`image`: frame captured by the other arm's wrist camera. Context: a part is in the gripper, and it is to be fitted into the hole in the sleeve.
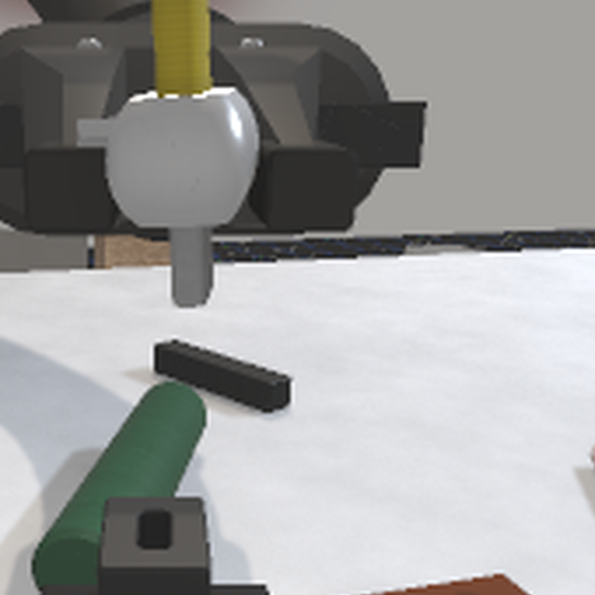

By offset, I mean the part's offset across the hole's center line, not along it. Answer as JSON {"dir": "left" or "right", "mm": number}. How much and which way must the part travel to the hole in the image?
{"dir": "left", "mm": 4}

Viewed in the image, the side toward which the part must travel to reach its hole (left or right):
Left

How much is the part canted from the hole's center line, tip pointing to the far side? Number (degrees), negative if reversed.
+2

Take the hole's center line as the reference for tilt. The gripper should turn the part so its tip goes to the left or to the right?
So the tip goes to the left.

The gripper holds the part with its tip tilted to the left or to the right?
The tip is tilted to the right.

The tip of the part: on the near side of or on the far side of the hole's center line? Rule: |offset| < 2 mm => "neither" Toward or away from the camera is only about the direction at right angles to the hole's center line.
neither

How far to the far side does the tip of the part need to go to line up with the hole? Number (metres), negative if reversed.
0.000

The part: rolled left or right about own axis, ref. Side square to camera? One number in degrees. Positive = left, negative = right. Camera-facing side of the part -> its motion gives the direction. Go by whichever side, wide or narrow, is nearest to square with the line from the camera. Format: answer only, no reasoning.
+8

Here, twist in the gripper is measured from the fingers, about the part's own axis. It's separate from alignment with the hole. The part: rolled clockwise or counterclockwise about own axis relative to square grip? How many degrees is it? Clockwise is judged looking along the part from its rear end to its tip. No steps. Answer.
Clockwise, 10 degrees

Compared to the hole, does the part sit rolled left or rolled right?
Left

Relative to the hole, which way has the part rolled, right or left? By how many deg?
Left, 10 degrees
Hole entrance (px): (154, 528)
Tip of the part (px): (193, 296)
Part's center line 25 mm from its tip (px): (182, 28)
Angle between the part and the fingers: 92 degrees
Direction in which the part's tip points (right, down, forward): [0.06, 0.93, 0.36]
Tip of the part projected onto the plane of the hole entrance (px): (190, 528)
